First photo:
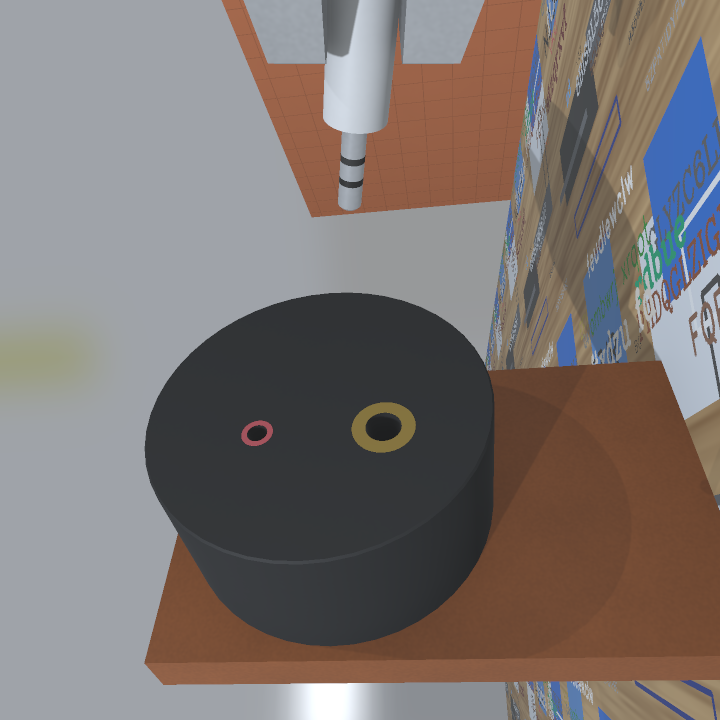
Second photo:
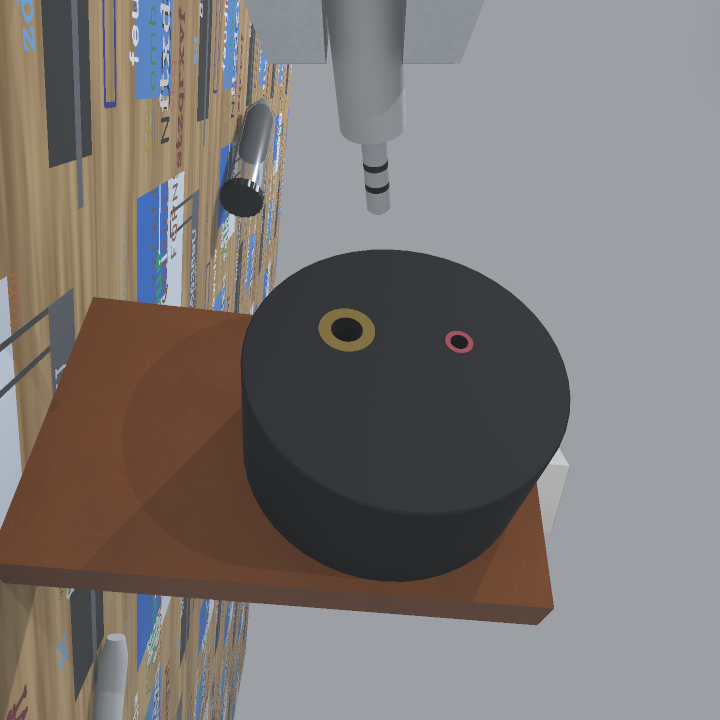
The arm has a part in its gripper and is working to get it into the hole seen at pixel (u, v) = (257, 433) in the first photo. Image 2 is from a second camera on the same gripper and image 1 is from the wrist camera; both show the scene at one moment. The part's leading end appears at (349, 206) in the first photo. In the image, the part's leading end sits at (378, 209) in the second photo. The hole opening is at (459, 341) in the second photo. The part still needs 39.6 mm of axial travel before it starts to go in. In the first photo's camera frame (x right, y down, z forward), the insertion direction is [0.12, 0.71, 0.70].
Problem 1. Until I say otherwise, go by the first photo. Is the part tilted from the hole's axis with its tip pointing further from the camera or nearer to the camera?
further
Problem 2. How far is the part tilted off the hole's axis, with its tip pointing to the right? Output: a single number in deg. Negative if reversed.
-11
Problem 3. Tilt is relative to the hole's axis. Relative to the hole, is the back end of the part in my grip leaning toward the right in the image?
Yes
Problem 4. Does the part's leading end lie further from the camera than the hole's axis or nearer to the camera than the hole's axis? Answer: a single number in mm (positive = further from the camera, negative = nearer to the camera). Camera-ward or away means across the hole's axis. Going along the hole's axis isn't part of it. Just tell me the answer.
4.0
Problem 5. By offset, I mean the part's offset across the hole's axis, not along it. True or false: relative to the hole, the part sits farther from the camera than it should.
True
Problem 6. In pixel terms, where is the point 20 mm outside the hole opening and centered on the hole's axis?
(228, 356)
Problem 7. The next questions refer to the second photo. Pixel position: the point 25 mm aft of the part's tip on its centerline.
(366, 44)
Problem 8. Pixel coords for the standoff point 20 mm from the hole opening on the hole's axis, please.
(484, 272)
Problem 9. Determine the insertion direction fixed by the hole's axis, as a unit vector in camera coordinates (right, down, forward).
[-0.12, 0.62, 0.77]
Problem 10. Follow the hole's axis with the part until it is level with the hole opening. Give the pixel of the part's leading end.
(350, 370)
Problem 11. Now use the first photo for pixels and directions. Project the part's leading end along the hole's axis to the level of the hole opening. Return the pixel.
(378, 384)
